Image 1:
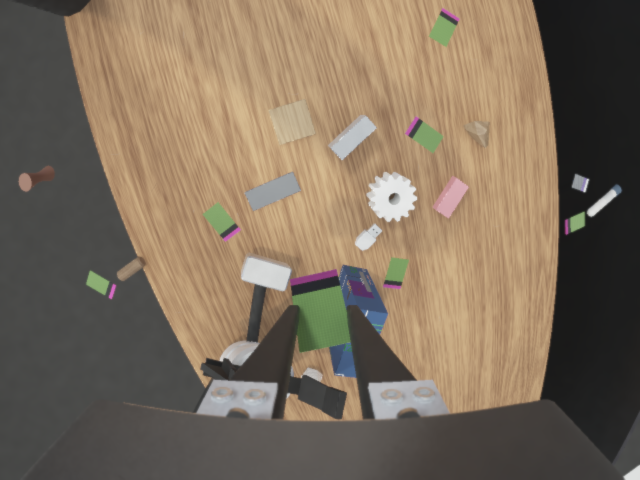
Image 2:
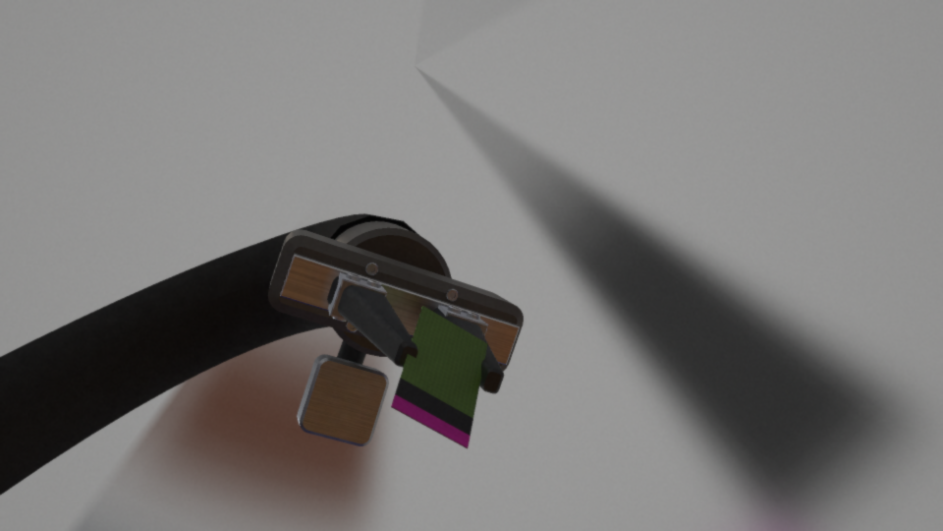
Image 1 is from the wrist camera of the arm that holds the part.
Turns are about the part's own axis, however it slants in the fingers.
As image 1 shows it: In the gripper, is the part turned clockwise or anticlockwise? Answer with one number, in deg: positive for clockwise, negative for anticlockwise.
-9
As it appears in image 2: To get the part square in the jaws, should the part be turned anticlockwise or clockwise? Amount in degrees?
Anticlockwise, 9 degrees
